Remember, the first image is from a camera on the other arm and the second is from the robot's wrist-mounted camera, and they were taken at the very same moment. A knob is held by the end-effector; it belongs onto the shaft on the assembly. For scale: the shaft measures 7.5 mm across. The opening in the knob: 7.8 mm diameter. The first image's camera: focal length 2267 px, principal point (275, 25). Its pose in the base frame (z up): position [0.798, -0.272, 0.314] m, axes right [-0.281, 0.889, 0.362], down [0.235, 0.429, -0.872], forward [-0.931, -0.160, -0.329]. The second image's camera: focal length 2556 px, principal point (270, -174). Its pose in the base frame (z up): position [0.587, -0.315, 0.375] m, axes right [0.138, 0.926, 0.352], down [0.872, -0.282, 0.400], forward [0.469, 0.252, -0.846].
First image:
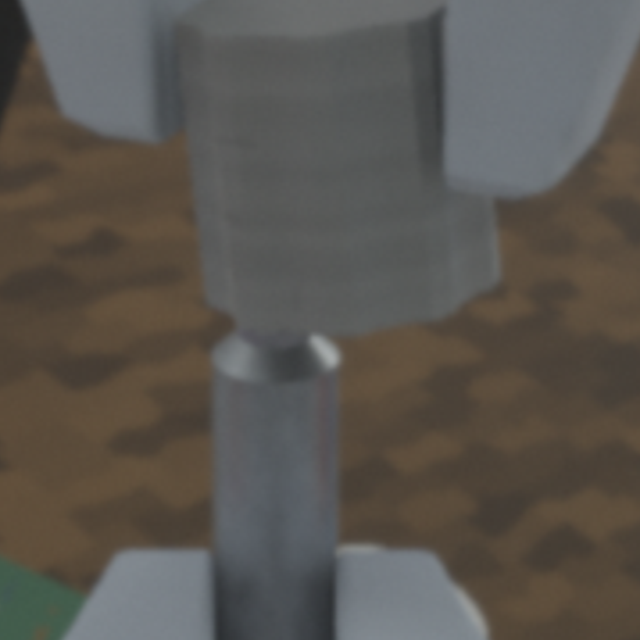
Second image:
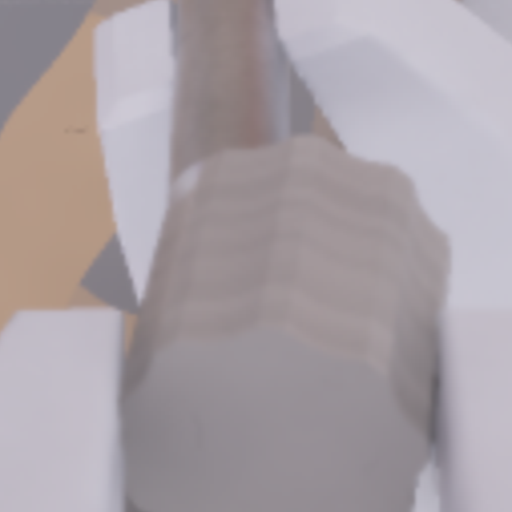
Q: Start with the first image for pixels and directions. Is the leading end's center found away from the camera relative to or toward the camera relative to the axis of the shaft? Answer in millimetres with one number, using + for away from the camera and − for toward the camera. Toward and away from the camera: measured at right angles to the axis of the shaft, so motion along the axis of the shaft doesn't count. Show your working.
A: The first image: leading end at (353, 286), shaft at (275, 332)
The second image: leading end at (306, 250), shaft at (228, 222)
Let g be the gap along the axis, d the offset away from the first image's camera, and s the offset to the right in the first image
s ≈ 4.5 mm
In the first image it looks 2.6 mm out along the axis: 0.91 g + 0.42 d - 0.01 s = 2.6
In the second image it looks 1.5 mm out along the axis: 0.64 g - 0.7 d - 0.32 s = 1.5
Solving: g = 3.4 mm, d = -1.1 mm
So: -1.1
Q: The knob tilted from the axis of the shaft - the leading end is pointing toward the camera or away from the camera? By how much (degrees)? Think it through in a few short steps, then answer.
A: Leading end at (353, 286)
10 mm back along its center line: (336, 120)
If it were straight, that would be at (354, 123)
The difference has a component of 4.7 px away from the camera
At about 5.95 px/mm, that's 4.7 / 5.95 = 0.8 mm
Its tail end leans asin(0.8 / 10) = 5° that way, so its leading end points toward the camera
So: 5° toward
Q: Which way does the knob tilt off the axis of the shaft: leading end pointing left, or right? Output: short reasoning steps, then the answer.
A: Leading end at (353, 286)
10 mm back along its center line: (336, 120)
If it were straight, that would be at (354, 123)
The difference has a component of 18.7 px left
At about 17.64 px/mm, that's 18.7 / 17.64 = 1.1 mm
Its tail end leans asin(1.1 / 10) = 6° that way, so its leading end points right
So: right
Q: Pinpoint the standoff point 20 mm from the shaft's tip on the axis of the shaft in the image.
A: (275, 6)
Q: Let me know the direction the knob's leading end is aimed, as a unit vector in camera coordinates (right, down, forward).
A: [0.10, 0.97, 0.22]
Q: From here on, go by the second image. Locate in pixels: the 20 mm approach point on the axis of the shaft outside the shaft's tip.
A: (222, 468)
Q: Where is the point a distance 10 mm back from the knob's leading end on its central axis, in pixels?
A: (285, 365)
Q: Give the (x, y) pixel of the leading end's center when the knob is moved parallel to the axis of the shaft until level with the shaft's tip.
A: (305, 212)
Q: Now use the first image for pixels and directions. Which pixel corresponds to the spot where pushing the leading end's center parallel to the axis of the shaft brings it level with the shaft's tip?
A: (352, 340)
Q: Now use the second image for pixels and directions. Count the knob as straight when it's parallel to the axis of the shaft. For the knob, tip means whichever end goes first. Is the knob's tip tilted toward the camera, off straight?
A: No.
